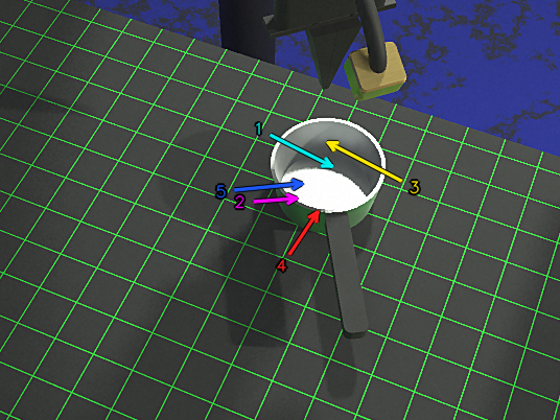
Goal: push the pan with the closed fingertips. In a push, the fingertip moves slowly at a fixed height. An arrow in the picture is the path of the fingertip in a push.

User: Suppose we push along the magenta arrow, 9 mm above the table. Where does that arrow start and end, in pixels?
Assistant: From (254, 201) to (296, 198)

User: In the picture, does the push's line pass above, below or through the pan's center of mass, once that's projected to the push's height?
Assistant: Through it

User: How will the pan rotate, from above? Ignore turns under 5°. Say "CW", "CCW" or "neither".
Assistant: neither
